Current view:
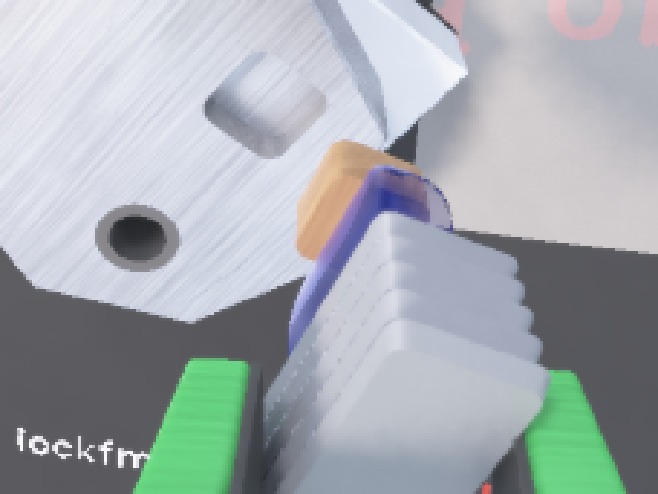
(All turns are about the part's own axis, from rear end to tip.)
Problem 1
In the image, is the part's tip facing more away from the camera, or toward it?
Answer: Away

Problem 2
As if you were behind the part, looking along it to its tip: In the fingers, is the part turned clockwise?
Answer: Yes
